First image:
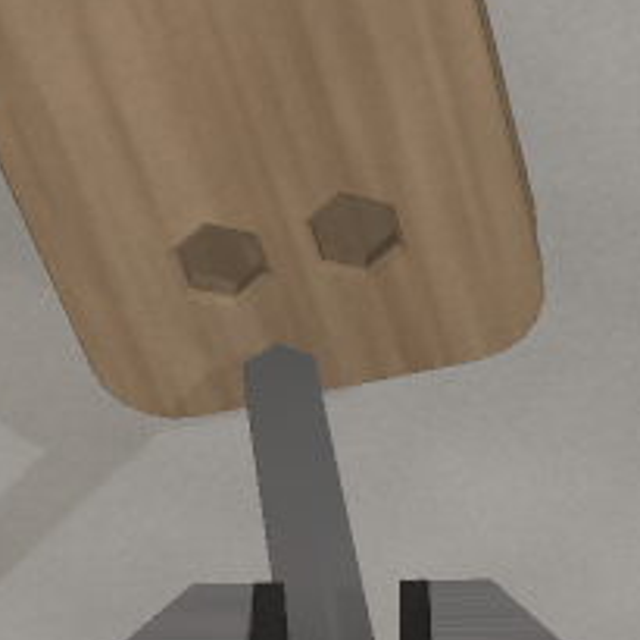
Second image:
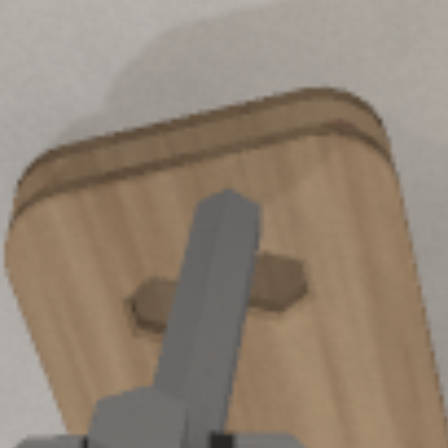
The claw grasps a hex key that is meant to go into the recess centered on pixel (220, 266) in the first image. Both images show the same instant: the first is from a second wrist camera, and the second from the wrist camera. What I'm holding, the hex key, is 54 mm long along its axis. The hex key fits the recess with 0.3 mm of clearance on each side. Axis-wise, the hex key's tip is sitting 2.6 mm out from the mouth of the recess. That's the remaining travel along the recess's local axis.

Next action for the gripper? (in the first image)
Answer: Swing the hex key's tail end 8° to the left and 7° further from the camera, pivoting on its leading end. Twist it 13° anticlockwise, as seen from its tail end. Move the hex key 6.3 mm to the left and 9.6 mm nearer to the camera. Then push it straight in.
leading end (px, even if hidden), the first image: (279, 374)
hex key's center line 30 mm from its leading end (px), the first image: (316, 585)
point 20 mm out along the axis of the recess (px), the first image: (202, 412)
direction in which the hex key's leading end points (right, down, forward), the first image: [-0.16, -0.59, 0.79]
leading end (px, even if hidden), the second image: (229, 216)
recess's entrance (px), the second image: (274, 287)
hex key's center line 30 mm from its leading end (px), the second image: (188, 410)
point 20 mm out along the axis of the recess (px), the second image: (284, 395)
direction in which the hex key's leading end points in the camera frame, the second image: [0.13, -0.64, 0.76]
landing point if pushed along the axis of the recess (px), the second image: (229, 203)
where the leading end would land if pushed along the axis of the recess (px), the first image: (280, 356)
